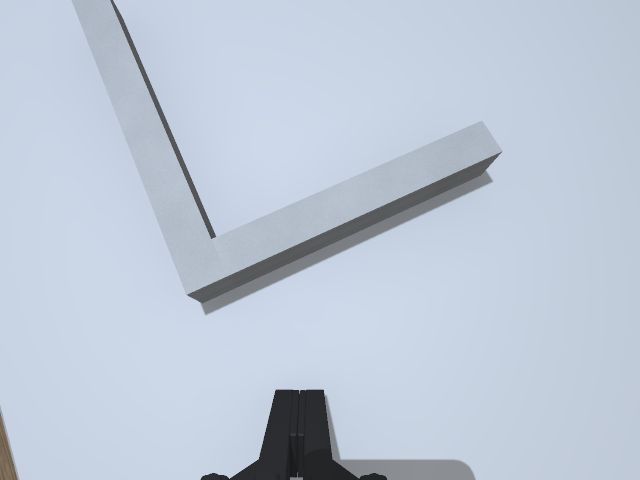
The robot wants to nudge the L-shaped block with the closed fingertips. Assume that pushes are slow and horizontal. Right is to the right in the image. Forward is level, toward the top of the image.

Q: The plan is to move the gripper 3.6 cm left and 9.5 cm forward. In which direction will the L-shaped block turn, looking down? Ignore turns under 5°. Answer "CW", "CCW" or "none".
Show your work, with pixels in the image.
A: The push goes from (299, 409) to (222, 183).
In the image, it goes mostly up.
The center of mass is at (238, 162). Projected to the push's height, it's at (240, 168).
The push's line passes left of the center of mass.
Pushing up, left of the center of mass, turns it clockwise.
Answer: CW

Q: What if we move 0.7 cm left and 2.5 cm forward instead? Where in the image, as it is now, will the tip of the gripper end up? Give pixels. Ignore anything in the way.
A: (282, 343)
